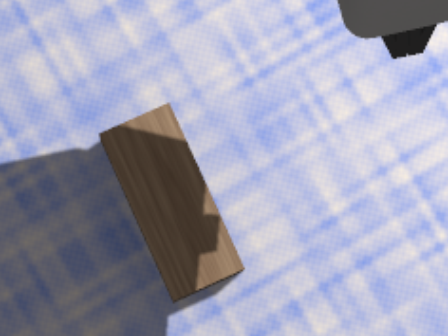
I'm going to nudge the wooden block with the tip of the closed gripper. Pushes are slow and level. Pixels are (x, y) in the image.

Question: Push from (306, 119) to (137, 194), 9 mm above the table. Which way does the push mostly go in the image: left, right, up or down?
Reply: left

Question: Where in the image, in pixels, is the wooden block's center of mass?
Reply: (171, 203)

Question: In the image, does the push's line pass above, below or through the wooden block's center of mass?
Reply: Above it

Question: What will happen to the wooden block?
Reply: It slides, and turns counterclockwise by about 45° (seen from above).
